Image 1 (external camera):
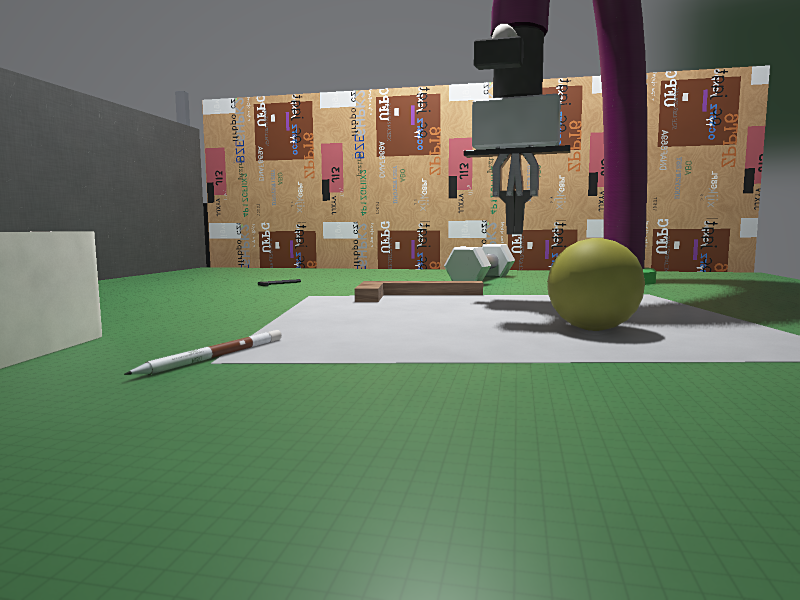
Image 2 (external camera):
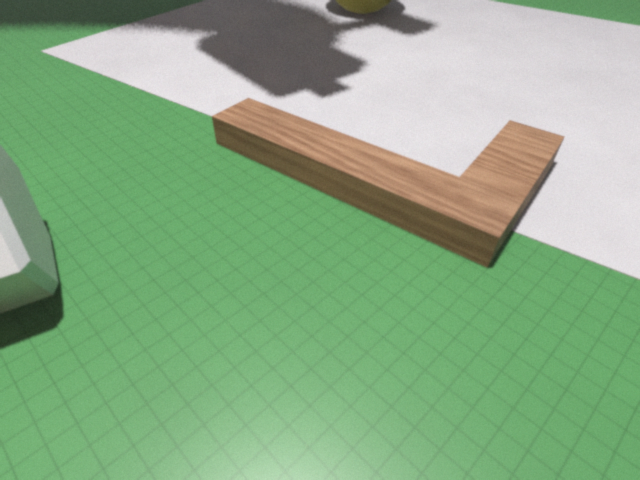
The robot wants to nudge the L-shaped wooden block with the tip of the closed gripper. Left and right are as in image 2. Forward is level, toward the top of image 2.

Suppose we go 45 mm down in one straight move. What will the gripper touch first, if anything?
Nothing
